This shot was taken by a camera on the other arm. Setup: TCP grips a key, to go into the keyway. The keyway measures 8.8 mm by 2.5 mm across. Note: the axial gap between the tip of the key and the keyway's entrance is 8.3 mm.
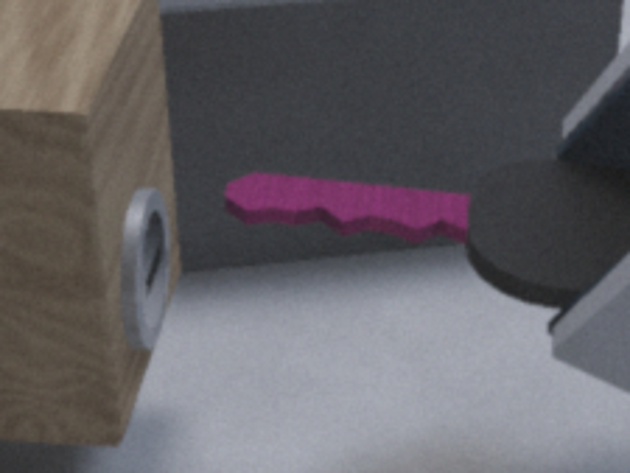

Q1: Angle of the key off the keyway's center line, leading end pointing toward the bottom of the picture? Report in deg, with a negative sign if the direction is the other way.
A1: -3
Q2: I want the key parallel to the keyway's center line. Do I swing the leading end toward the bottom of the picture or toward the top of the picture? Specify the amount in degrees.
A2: down, 3 deg
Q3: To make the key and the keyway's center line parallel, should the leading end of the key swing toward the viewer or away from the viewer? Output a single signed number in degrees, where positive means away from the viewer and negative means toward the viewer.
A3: 4
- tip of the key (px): (226, 196)
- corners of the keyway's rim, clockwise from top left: (159, 242), (161, 259), (147, 298), (145, 281)
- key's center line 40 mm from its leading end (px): (551, 230)
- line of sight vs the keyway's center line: 78 deg
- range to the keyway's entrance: 22.8 cm
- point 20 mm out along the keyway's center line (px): (315, 279)
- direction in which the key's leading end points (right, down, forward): [-0.99, -0.10, 0.00]
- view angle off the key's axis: 84 deg
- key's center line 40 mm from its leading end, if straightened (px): (553, 215)
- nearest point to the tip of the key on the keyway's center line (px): (220, 273)
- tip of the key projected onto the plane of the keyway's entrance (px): (159, 193)
